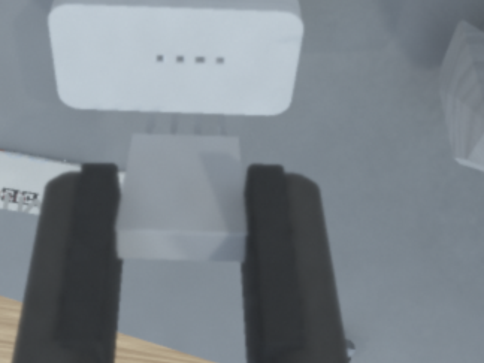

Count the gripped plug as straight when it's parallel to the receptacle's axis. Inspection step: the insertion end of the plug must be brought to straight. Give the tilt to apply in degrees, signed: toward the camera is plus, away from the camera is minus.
14°
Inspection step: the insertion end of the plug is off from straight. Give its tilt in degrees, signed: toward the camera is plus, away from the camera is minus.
-14°
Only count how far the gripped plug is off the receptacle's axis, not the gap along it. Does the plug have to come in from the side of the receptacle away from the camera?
No
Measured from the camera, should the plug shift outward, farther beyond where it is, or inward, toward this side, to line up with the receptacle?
Outward
